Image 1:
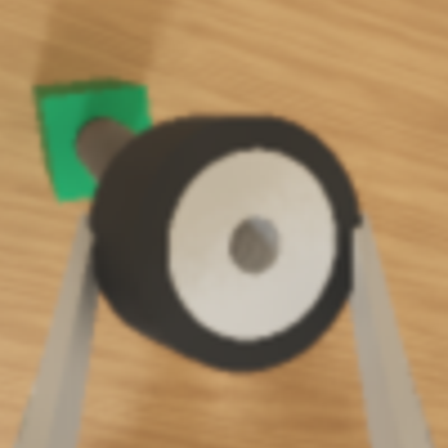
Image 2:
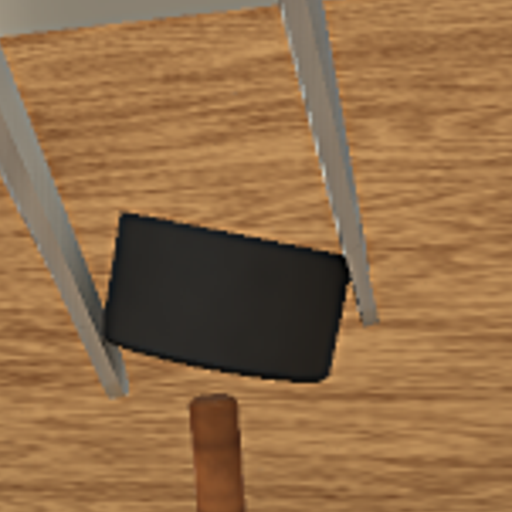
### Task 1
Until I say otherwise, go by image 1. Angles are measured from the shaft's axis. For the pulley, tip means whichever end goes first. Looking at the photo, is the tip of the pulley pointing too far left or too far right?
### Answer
It's pointing too far left.
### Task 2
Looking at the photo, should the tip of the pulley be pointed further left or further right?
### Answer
It should be pointed further right.
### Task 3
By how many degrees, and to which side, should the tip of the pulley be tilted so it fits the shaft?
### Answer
15° to the right
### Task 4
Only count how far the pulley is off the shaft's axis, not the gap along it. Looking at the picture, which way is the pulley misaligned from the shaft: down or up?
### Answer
Down
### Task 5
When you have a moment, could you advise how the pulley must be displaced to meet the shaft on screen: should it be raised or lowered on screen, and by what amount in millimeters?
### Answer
Raised, 1 mm
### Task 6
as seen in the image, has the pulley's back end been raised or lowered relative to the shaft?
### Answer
it's been raised.
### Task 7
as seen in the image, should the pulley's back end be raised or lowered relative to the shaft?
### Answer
it should be lowered.
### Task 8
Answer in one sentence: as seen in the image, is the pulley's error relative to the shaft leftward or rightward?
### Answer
Its error is rightward.
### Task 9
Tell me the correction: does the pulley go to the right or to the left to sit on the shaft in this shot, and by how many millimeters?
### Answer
To the left, 1 millimeter
